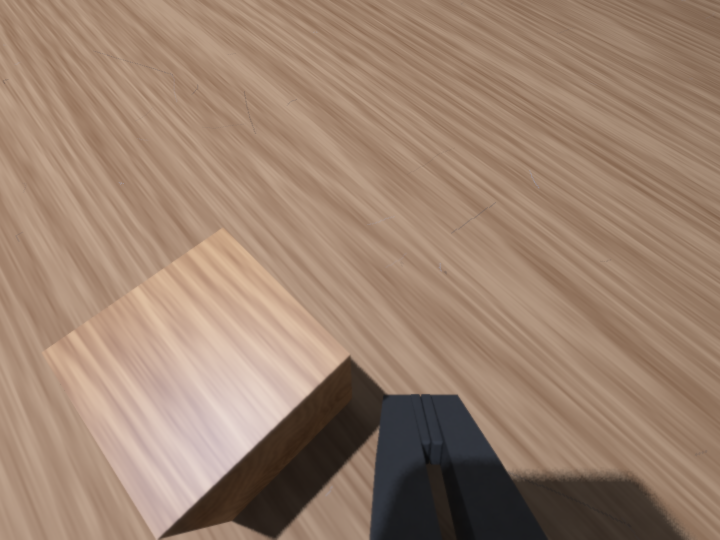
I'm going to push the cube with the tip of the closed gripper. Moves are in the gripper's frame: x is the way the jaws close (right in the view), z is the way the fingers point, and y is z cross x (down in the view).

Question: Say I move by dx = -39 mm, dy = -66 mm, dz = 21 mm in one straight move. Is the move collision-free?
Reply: No

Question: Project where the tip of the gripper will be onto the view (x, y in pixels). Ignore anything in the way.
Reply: (258, 117)

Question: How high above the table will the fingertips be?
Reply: 43 mm
